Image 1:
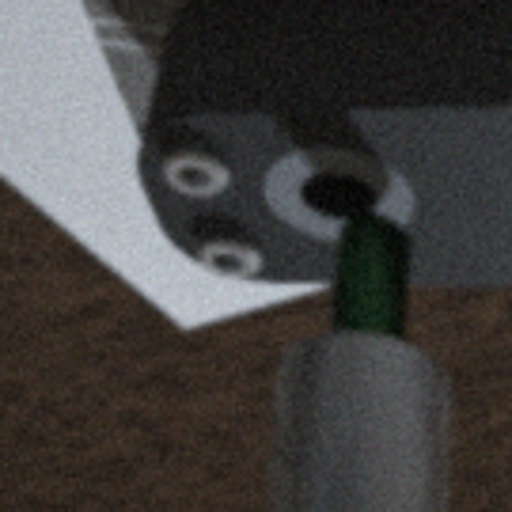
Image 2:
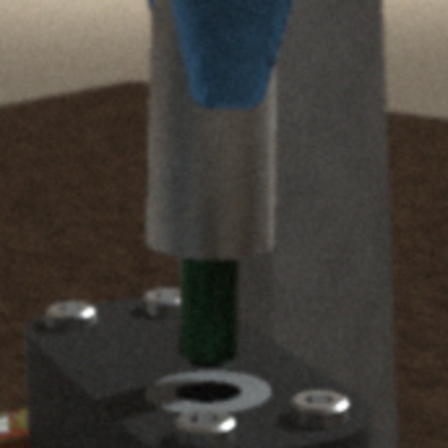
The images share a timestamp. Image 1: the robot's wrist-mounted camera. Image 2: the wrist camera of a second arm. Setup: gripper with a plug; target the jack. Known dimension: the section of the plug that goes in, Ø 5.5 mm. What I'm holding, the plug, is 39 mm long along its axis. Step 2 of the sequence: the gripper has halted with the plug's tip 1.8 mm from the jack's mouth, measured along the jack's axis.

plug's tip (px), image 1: [375, 226]
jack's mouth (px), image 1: [338, 195]
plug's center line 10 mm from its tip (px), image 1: [365, 361]
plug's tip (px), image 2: [208, 361]
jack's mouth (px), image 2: [208, 392]
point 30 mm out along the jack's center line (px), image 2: [197, 64]
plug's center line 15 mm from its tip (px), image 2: [210, 200]
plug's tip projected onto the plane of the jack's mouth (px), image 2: [208, 381]
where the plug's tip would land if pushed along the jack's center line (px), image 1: [377, 205]

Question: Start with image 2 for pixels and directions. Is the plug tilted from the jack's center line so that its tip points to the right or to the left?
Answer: left

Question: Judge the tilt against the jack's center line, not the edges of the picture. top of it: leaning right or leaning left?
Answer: right

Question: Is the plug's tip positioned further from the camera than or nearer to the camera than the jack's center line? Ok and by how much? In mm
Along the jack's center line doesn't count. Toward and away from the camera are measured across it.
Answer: 3 mm further

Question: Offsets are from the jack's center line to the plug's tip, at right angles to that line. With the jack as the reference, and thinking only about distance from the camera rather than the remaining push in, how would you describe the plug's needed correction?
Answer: Closer to the camera

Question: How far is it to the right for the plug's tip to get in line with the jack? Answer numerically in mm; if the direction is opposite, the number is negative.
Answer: 0

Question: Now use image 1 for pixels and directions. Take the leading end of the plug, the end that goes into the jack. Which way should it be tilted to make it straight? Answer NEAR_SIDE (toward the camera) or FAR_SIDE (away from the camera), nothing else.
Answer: FAR_SIDE
